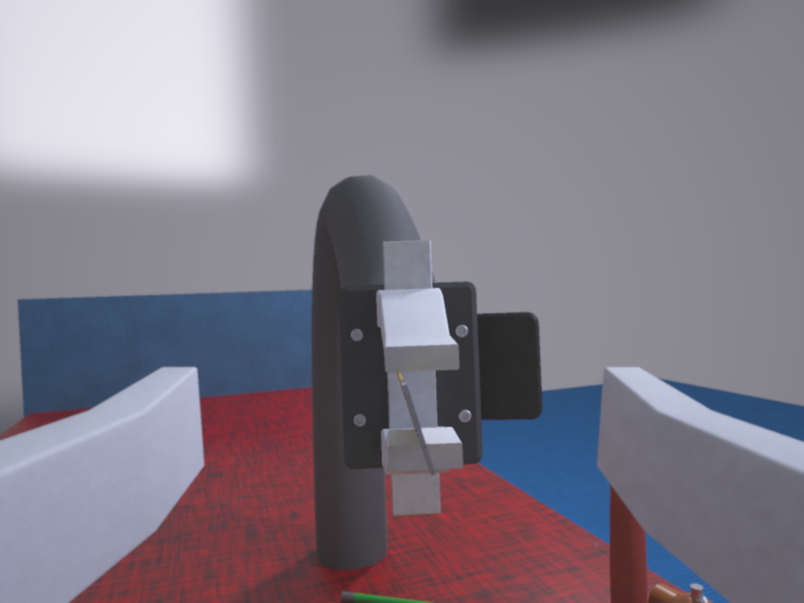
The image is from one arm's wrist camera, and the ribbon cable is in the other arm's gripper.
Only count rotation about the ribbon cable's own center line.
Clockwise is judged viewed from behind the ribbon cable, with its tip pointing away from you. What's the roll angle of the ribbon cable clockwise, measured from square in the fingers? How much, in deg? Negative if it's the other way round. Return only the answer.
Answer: 16
